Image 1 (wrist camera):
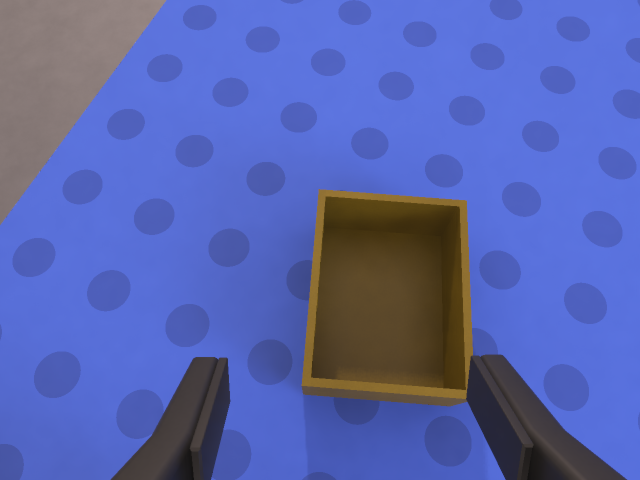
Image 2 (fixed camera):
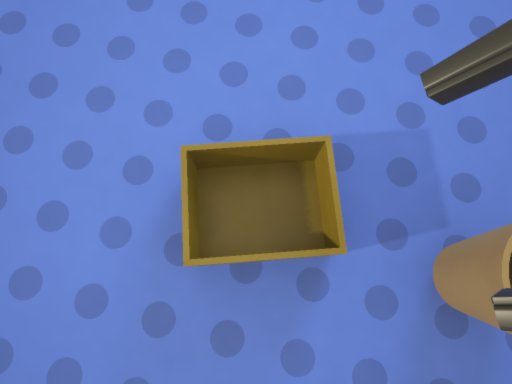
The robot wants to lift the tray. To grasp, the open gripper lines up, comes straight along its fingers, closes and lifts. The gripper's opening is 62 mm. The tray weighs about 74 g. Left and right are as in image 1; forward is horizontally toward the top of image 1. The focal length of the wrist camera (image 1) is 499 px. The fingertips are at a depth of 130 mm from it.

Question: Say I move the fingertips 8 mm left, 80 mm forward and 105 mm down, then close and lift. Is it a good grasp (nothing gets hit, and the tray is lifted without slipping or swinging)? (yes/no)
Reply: yes

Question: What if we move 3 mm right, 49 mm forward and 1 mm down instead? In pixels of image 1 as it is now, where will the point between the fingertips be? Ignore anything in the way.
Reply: [356, 208]
